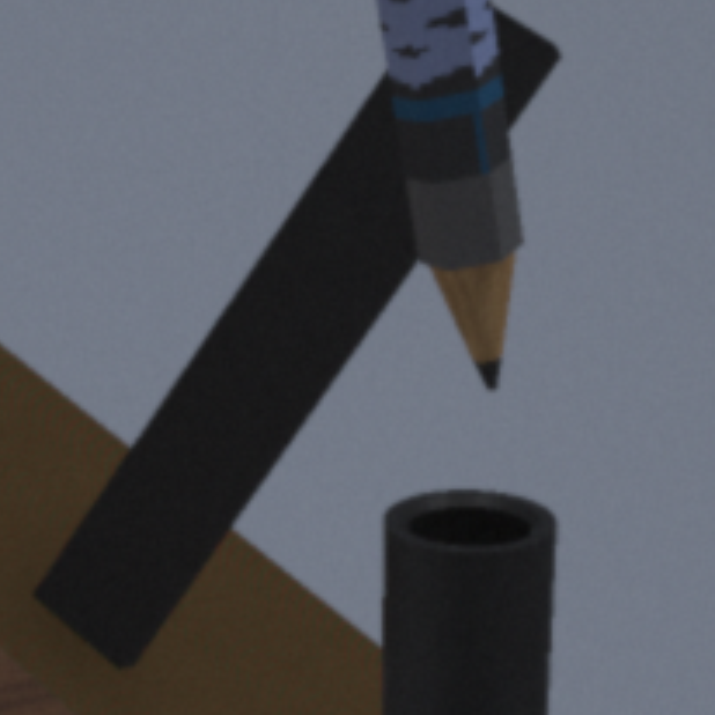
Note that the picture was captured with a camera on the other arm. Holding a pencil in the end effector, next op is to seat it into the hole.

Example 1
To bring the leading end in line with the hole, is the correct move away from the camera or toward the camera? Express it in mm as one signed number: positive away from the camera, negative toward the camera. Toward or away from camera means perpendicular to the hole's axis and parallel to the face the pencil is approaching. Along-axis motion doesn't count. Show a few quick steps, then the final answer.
Leading end at (492, 389), hole at (469, 519)
Gap along the axis ≈ 10.8 mm
Pushed straight in, it lands at (488, 505)
Its miss has a component of 14.2 px away from the camera
Scale that way ≈ 4.09 px/mm
Offset = 14.2 / 4.09 = 3.5 mm
So: -3.5
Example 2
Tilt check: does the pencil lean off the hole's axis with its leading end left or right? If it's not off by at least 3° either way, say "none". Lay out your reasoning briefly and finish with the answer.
Leading end at (492, 389)
30 mm back along its center line: (439, 41)
If it were straight, that would be at (503, 29)
The difference has a component of 63.3 px left
At about 12.77 px/mm, that's 63.3 / 12.77 = 5.0 mm
Its back end leans asin(5.0 / 30) = 10° that way, so its leading end points right
So: right
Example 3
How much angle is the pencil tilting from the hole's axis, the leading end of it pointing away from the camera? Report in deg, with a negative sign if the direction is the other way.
+5
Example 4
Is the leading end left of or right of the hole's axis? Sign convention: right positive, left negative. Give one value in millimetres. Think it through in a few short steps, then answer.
Leading end at (492, 389), hole at (469, 519)
Gap along the axis ≈ 10.8 mm
Pushed straight in, it lands at (488, 505)
Its miss has a component of 18.6 px right
Scale that way ≈ 11.52 px/mm
Offset = 18.6 / 11.52 = 1.6 mm
So: +1.6
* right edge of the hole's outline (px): (531, 521)
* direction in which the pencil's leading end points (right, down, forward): [0.22, 0.89, 0.40]
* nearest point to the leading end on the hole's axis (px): (472, 400)
